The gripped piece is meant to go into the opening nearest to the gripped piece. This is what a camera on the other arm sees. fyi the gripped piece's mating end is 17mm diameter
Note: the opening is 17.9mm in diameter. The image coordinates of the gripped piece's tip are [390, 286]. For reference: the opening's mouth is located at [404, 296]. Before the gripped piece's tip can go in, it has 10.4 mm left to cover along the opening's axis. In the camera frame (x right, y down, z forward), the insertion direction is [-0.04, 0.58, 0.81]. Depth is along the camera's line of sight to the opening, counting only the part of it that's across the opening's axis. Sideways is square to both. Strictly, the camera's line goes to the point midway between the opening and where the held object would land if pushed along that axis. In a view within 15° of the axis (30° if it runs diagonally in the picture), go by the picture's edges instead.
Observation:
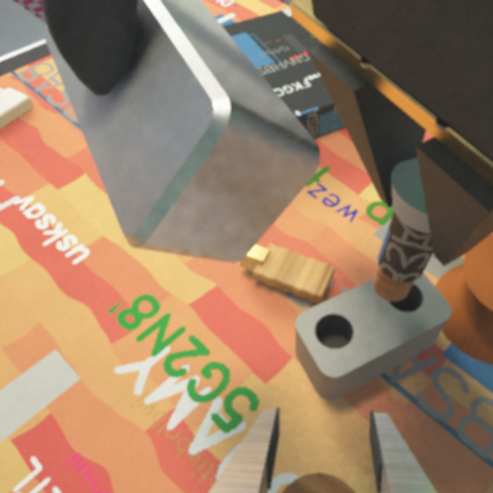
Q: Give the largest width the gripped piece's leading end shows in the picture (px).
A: 35 px

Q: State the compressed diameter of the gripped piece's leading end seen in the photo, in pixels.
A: 27 px

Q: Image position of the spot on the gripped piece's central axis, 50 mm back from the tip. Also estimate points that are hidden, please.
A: [422, 212]

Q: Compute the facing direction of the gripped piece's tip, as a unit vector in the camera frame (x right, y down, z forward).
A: [-0.12, 0.62, 0.78]

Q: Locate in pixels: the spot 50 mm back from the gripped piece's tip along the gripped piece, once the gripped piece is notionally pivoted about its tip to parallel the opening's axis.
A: [413, 217]

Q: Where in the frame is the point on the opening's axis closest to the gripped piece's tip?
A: [409, 284]

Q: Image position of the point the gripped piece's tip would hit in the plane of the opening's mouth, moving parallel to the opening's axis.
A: [386, 298]

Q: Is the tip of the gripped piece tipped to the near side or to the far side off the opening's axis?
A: Near side

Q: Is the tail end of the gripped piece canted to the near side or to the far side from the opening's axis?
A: Far side

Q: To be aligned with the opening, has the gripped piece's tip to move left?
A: No

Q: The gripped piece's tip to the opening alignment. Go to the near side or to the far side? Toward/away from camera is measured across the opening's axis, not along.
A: Far side

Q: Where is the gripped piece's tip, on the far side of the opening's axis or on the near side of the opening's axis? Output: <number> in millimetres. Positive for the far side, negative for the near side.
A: -5

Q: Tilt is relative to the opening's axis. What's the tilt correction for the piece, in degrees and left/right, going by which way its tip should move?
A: 3° right

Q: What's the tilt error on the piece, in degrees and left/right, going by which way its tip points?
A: 3° left

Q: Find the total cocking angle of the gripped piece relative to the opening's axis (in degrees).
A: 5 degrees
